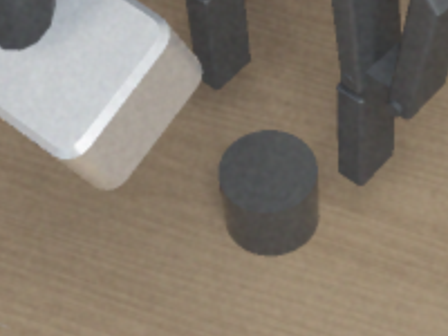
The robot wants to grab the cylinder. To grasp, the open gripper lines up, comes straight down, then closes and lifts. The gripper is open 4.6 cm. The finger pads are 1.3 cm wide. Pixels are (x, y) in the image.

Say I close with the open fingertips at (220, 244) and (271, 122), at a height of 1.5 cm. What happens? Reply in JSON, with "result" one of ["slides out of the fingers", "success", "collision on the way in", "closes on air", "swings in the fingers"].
{"result": "success"}
